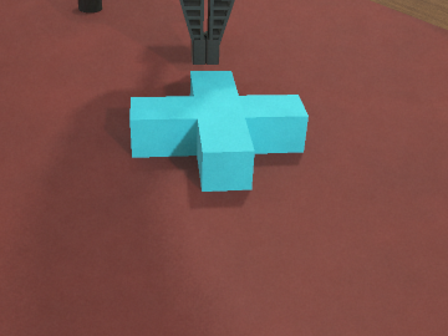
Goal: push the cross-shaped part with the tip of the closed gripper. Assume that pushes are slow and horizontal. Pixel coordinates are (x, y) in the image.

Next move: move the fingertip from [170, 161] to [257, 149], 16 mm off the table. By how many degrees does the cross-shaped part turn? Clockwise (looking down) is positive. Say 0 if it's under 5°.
-39
